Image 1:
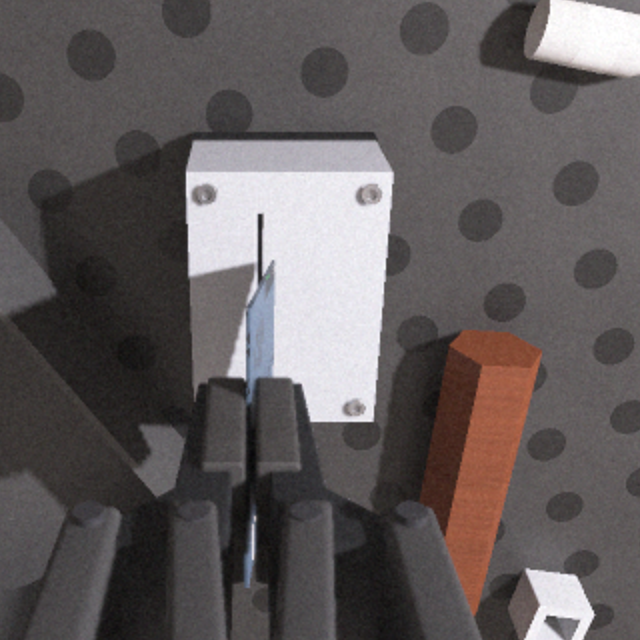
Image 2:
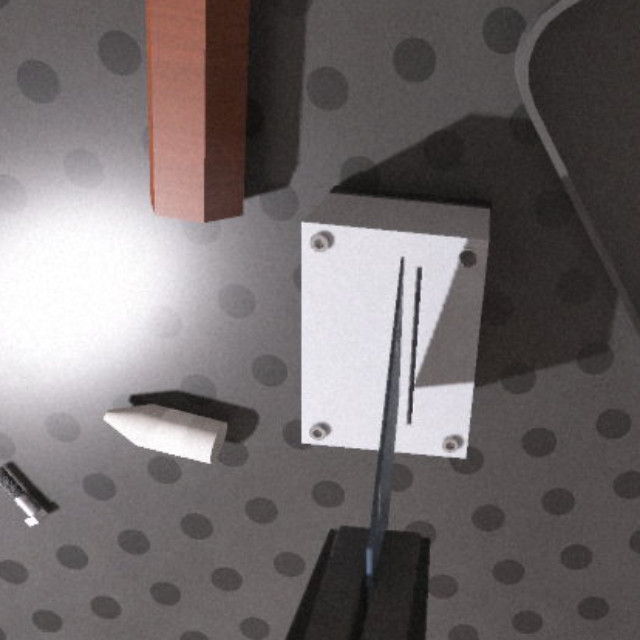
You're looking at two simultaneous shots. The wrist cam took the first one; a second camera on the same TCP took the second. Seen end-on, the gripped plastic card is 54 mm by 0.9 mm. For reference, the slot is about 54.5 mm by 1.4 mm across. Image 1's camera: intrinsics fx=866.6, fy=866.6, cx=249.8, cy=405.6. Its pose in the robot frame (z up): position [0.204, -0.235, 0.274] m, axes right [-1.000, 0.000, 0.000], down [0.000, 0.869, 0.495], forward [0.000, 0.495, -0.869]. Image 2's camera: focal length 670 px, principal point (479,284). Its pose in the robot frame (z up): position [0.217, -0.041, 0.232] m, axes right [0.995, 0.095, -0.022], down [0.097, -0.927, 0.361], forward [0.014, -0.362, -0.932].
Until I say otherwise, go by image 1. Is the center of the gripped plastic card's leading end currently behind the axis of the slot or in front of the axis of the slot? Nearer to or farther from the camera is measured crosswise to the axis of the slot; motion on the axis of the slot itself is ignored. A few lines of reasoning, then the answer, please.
Image 1: tip at (272,357), slot at (259,307)
Image 2: tip at (400,333), slot at (414,349)
Let g be the gap along the axis, d the offset away from image 1's camera, and s the offset to the right in image 1
s ≈ 3.1 mm
In image 1 it looks 13.8 mm out along the axis: 0.39 g + 0.92 d - 0.01 s = 13.8
In image 2 it looks -3.5 mm out along the axis: 0.46 g - 0.87 d + 0.18 s = -3.5
Solving: g = 10.9 mm, d = 10.4 mm
=> Behind
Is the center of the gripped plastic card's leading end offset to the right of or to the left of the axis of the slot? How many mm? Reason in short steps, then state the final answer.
Tip at (272,357), slot at (259,307)
Gap along the axis ≈ 10.8 mm
Pushed straight in, it lands at (271,340)
Its miss has a component of 11.0 px to the right
Scale that way ≈ 3.49 px/mm
Offset = 11.0 / 3.49 = 3.2 mm
=> Right, 3.2 mm
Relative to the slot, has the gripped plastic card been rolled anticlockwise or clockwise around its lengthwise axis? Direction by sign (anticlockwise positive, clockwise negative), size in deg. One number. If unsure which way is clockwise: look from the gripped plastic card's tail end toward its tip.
0
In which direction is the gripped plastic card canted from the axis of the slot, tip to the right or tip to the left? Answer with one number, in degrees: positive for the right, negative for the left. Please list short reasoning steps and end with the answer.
Tip at (272,357)
50 mm back along its center line: (260,403)
If it were straight, that would be at (276,455)
The difference has a component of 14.5 px to the left
At about 4.43 px/mm, that's 14.5 / 4.43 = 3.3 mm
Its tail end leans asin(3.3 / 50) = 4° that way, so its tip points to the right
=> 4
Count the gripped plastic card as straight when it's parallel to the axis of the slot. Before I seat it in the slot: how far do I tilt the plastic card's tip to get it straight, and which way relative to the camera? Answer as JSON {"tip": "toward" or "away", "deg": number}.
{"tip": "toward", "deg": 15}
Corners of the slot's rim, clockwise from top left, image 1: (257,217), (262,217), (260,389), (256,389)
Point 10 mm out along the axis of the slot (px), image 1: (259,322)
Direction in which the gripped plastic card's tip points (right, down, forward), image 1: [0.08, -0.26, 0.96]
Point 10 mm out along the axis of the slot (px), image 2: (410,364)
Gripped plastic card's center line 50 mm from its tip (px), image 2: (385,474)
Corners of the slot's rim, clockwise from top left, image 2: (417,270), (422,270), (411,422), (407,421)
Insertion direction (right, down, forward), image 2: [0.02, -0.36, 0.93]
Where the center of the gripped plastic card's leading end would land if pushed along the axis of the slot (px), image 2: (404,318)
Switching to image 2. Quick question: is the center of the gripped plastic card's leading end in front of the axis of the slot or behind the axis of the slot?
In front
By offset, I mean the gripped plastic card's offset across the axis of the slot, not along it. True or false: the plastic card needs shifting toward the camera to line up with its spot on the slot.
False
